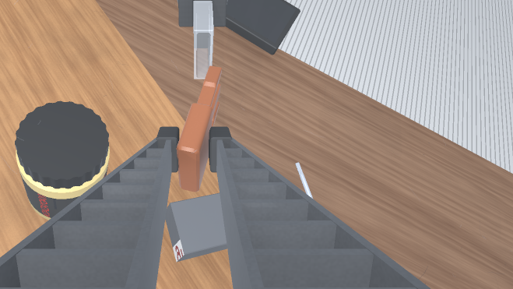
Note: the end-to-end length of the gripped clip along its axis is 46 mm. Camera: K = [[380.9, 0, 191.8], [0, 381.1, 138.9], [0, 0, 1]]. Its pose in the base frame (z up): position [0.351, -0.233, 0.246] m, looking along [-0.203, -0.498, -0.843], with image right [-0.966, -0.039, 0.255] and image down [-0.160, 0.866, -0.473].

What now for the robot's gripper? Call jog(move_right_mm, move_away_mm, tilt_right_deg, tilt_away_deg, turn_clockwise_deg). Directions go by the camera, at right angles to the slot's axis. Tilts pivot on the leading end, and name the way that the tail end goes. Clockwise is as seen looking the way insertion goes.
jog(-4.9, 3.9, 15, -2, 0)
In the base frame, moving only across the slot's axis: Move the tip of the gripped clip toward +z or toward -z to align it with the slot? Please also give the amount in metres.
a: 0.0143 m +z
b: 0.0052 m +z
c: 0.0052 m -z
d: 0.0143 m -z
c
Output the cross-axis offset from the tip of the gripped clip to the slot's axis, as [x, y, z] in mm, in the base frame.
[3.4, 0.8, -5.2]
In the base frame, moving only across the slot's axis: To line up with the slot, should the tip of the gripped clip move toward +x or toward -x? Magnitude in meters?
+x, 0.0034 m
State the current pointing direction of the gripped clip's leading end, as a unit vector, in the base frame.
[-0.23, -0.97, -0.04]
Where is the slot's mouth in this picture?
x=203, y=56
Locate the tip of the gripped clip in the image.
x=214, y=86
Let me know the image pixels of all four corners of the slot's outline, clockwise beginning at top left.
x=196, y=32, x=210, y=32, x=209, y=77, x=196, y=77
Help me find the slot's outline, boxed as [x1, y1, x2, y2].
[196, 32, 210, 77]
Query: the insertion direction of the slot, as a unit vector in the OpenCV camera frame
[0.00, -0.79, 0.62]
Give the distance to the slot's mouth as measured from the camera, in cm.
19.5 cm
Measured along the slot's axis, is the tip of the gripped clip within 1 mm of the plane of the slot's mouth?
no
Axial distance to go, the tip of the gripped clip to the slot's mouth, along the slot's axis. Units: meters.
0.0257 m
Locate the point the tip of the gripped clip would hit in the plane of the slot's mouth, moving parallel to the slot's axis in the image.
x=212, y=49
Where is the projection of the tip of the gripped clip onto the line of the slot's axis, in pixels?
x=204, y=93
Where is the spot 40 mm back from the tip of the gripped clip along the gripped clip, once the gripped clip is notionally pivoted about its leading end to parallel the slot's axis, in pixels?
x=218, y=159
